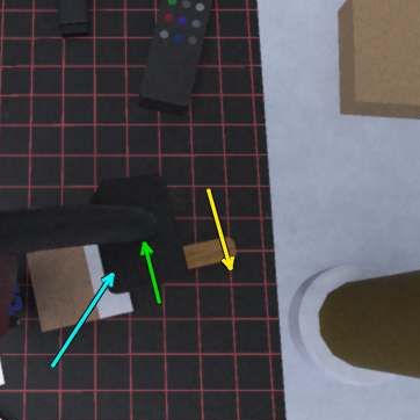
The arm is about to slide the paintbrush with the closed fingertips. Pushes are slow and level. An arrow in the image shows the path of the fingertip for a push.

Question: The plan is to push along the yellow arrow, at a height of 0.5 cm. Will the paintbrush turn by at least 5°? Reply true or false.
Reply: true
